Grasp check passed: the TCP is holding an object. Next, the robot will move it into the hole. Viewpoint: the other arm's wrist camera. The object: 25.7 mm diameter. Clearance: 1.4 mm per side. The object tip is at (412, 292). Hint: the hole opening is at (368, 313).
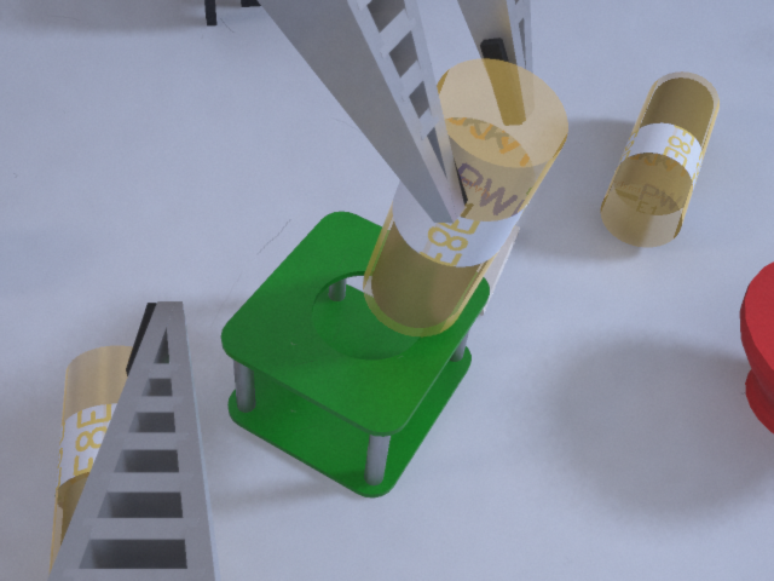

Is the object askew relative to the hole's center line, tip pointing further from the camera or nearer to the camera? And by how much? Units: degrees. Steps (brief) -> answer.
Tip at (412, 292)
50 mm back along its center line: (472, 170)
If it were straight, that would be at (438, 136)
The difference has a component of 24.5 px nearer to the camera
At about 3.25 px/mm, that's 24.5 / 3.25 = 7.5 mm
Its top leans asin(7.5 / 50) = 9° that way, so its tip points further from the camera
Answer: further, 9°
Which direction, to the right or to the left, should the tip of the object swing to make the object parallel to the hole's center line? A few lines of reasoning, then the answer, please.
Tip at (412, 292)
50 mm back along its center line: (472, 170)
If it were straight, that would be at (438, 136)
The difference has a component of 37.3 px to the right
At about 4.94 px/mm, that's 37.3 / 4.94 = 7.6 mm
Its top leans asin(7.6 / 50) = 9° that way, so its tip points to the left
Answer: right
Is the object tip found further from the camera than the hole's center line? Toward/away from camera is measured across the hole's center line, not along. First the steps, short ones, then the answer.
Tip at (412, 292), hole at (368, 313)
Gap along the axis ≈ 6.0 mm
Pushed straight in, it lands at (410, 307)
Its miss has a component of 12.1 px further from the camera
Scale that way ≈ 3.09 px/mm
Offset = 12.1 / 3.09 = 3.9 mm
Answer: yes
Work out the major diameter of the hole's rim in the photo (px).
113 px
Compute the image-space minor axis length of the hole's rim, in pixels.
88 px
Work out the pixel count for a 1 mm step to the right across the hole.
4.0
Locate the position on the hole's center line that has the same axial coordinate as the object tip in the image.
(370, 298)
